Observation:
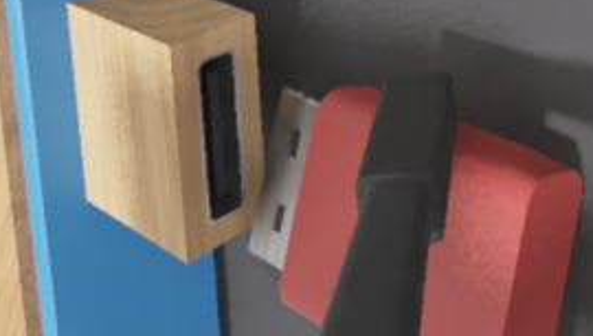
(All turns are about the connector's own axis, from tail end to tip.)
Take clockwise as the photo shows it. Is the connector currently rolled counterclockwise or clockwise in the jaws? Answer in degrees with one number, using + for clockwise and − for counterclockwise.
24.5
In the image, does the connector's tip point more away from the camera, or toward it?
away
